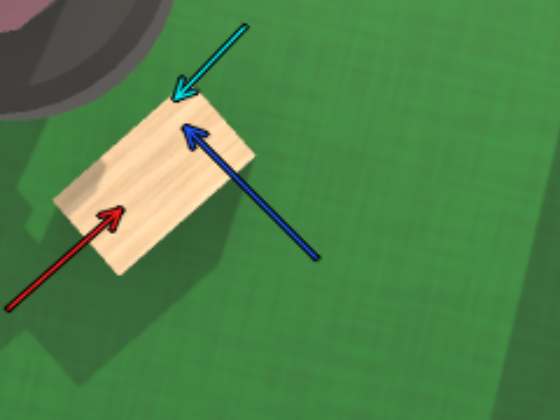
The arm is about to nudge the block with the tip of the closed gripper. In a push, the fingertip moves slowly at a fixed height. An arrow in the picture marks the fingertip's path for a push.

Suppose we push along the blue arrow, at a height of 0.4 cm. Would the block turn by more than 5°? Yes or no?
Yes
